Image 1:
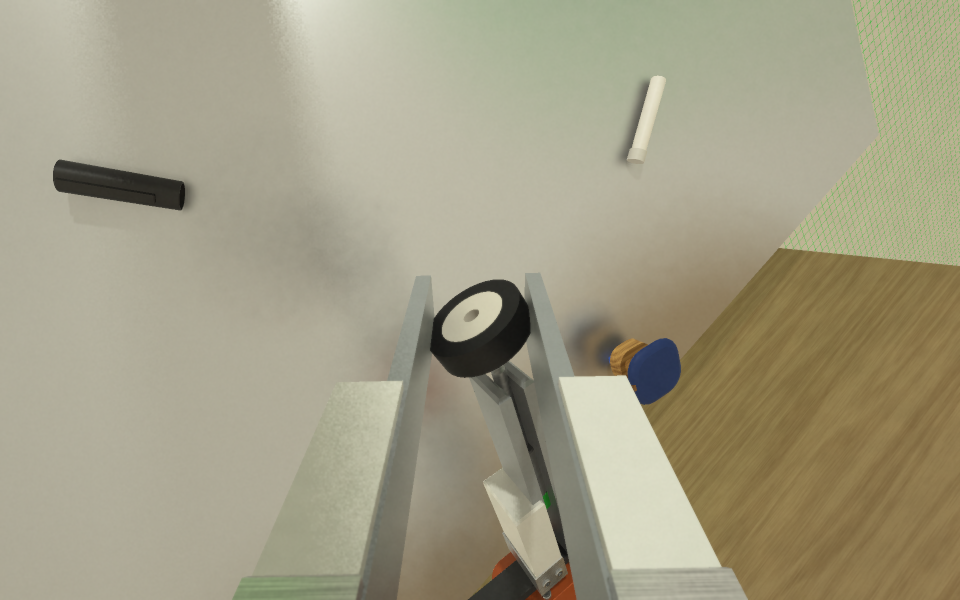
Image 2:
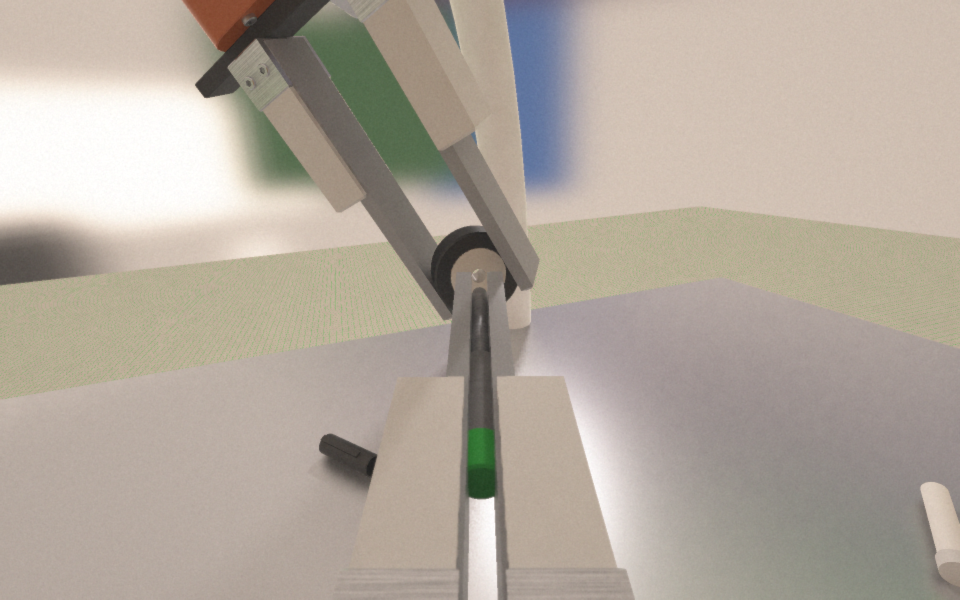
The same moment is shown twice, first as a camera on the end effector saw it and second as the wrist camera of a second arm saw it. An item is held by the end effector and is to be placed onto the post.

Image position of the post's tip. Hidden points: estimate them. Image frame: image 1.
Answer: [496, 366]
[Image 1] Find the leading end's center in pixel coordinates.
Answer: [487, 337]
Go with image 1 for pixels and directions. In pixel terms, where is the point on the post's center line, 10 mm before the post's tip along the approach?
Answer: [490, 346]
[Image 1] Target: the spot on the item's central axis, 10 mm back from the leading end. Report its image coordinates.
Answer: [473, 318]
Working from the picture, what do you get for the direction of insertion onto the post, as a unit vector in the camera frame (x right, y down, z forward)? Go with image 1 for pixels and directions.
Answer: [0.27, 0.82, 0.51]
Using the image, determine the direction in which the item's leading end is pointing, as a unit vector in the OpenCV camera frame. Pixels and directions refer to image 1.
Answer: [0.49, 0.71, 0.50]
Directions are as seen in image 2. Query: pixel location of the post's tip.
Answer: [479, 292]
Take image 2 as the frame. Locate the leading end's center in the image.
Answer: [478, 275]
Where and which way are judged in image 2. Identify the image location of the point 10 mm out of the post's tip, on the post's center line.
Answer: [479, 280]
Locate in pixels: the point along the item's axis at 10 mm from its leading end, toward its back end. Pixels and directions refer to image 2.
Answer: [473, 268]
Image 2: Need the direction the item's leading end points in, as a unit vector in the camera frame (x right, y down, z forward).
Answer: [0.23, 0.40, -0.89]
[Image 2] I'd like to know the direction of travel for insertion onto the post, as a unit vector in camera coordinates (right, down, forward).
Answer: [0.00, 0.48, -0.88]
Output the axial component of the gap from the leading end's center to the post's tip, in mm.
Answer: 14.5 mm
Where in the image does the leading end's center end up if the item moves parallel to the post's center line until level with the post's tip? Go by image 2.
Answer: [479, 291]
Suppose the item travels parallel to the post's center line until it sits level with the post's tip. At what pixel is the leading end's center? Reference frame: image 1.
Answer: [496, 367]
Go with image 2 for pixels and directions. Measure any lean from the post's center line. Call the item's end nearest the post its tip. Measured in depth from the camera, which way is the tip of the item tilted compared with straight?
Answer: Toward the camera
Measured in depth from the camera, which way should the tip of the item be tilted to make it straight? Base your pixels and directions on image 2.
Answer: Away from the camera
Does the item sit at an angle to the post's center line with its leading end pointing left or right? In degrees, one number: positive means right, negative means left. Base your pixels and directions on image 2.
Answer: 14
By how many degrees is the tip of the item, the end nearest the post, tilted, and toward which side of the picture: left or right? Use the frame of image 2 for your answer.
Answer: 14° to the right
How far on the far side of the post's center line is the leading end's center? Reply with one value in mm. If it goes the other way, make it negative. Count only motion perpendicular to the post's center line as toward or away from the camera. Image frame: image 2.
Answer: -0.2
